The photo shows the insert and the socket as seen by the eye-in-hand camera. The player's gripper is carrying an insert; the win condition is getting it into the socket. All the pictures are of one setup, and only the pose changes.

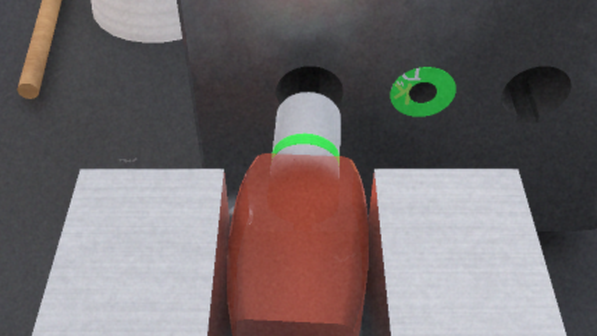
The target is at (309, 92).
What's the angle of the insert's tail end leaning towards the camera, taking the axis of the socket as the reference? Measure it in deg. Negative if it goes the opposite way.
0
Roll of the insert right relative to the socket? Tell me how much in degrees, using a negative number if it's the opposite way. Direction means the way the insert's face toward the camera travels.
0
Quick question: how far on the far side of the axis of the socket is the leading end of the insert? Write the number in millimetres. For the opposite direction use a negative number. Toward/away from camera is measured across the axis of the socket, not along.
-2.6
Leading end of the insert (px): (308, 115)
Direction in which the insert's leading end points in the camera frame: [0.06, -0.73, 0.68]

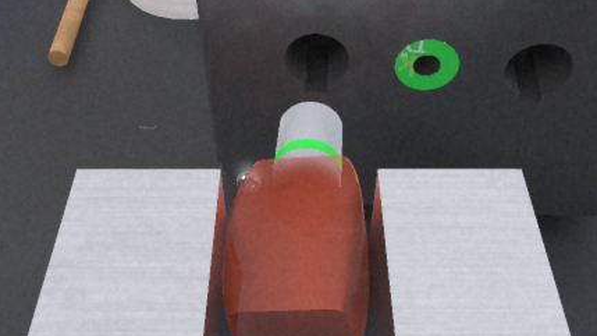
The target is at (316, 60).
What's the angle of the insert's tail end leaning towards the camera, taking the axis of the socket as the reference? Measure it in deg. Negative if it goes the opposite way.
5
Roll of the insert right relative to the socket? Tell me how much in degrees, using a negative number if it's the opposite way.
-9
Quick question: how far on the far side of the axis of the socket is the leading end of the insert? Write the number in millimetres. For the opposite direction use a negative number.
0.0
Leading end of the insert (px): (311, 125)
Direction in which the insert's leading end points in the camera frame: [0.07, -0.67, 0.74]

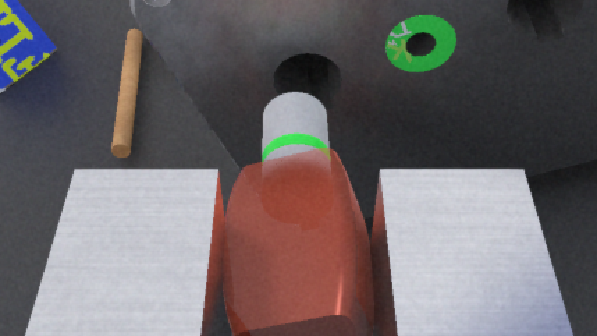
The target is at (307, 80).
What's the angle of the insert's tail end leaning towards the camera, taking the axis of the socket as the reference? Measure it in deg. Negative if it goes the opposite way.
0
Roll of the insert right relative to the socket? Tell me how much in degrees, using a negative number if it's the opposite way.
5
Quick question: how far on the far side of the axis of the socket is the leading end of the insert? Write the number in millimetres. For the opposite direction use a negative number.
0.1
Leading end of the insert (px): (294, 115)
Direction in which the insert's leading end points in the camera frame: [-0.03, -0.74, 0.68]

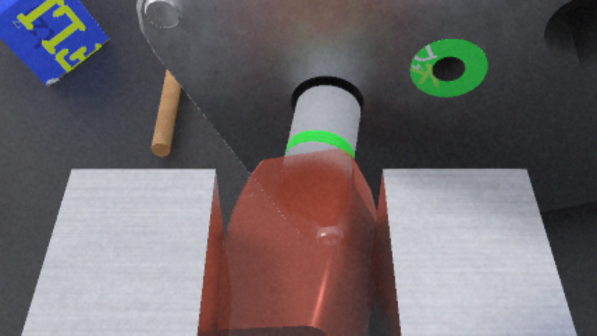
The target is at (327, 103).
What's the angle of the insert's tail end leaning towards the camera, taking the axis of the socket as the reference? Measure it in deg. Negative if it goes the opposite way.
-2
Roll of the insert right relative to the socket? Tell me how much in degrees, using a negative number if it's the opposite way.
2
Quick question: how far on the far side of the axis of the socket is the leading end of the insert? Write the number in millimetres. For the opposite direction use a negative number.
0.2
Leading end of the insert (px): (328, 107)
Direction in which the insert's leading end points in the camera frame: [0.16, -0.78, 0.61]

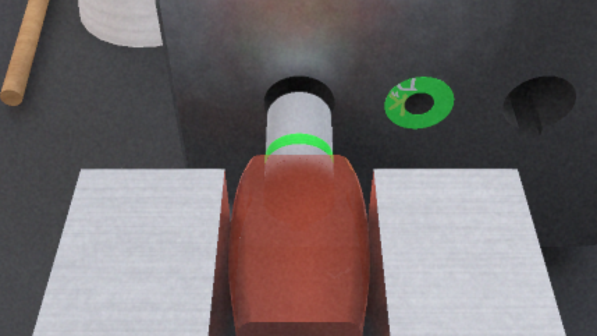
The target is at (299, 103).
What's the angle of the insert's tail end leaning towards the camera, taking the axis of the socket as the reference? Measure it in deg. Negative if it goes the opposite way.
0
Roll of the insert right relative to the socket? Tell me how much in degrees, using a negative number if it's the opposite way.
0
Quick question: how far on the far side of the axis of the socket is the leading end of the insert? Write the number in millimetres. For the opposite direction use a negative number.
0.0
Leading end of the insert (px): (299, 115)
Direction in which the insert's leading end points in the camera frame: [0.00, -0.74, 0.68]

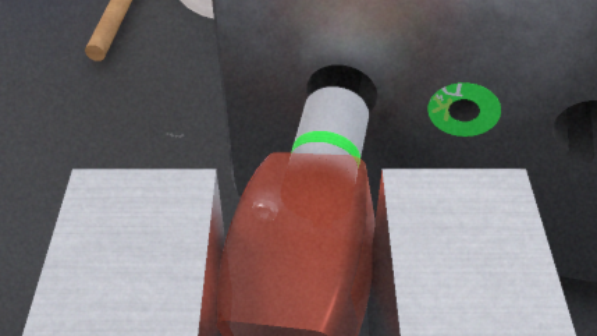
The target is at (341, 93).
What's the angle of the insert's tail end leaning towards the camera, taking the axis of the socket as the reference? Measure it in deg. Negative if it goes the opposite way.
-3
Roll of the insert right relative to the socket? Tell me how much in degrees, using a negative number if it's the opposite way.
-10
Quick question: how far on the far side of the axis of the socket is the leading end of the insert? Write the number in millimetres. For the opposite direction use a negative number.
0.0
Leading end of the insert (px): (337, 109)
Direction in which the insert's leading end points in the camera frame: [0.21, -0.77, 0.61]

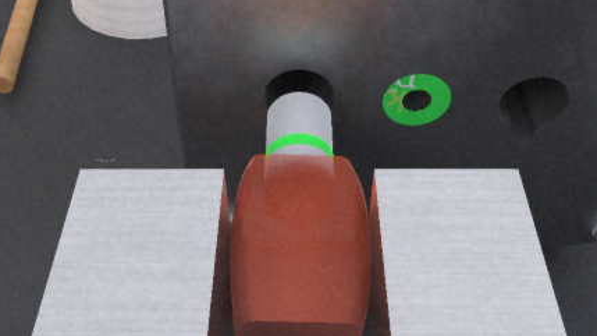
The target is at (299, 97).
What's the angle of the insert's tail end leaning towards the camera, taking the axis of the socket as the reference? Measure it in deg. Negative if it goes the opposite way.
0
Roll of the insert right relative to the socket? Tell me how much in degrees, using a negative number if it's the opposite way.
0
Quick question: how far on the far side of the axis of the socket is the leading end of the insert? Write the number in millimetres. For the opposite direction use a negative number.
-0.2
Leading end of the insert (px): (299, 115)
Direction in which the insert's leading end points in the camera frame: [0.00, -0.74, 0.68]

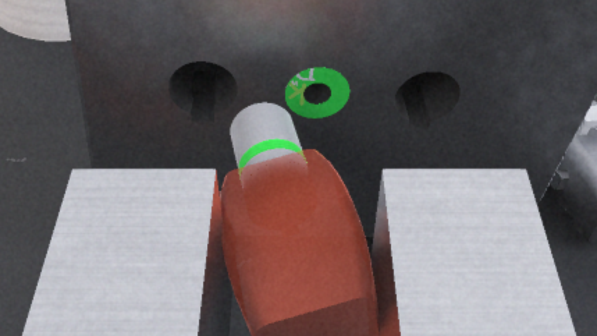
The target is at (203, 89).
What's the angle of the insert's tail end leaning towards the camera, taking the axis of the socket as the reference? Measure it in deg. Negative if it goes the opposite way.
4
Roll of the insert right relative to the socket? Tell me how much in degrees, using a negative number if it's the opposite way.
-16
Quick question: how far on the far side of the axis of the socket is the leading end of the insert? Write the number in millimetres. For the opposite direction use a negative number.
0.2
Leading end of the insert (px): (261, 127)
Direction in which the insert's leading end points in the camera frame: [-0.21, -0.66, 0.72]
